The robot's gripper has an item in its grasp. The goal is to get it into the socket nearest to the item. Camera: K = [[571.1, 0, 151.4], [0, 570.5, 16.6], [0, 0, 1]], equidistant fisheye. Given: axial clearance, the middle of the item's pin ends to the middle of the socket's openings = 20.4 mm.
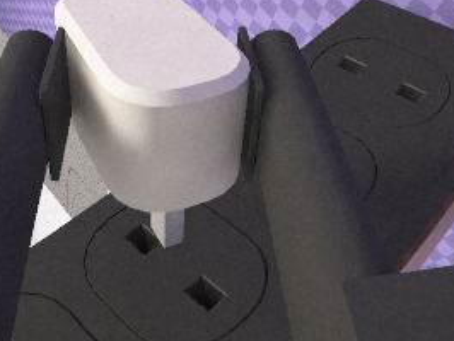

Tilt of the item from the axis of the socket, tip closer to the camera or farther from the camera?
Closer

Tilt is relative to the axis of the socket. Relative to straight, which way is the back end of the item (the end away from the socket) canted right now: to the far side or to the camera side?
Far side

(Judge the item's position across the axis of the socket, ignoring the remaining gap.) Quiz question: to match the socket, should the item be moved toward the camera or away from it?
Toward it

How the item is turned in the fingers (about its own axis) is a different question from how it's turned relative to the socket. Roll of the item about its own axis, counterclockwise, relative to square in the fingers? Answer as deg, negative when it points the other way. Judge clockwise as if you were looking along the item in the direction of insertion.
23.9

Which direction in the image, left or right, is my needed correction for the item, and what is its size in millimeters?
Right, 2.4 mm

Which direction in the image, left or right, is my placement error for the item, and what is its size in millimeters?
Left, 2.4 mm

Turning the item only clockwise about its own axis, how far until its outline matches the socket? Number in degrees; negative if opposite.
-15.6

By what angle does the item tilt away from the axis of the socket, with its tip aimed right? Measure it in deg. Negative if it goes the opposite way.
-10.0

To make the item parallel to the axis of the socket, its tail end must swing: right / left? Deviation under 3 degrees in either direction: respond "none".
Left
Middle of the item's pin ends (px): (144, 201)
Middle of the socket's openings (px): (173, 265)
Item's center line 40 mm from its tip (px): (143, 36)
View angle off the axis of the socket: 32.6 degrees
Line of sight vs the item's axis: 44.9 degrees
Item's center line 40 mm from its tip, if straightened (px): (105, 52)
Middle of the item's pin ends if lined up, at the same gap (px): (160, 214)
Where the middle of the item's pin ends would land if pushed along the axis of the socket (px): (159, 252)
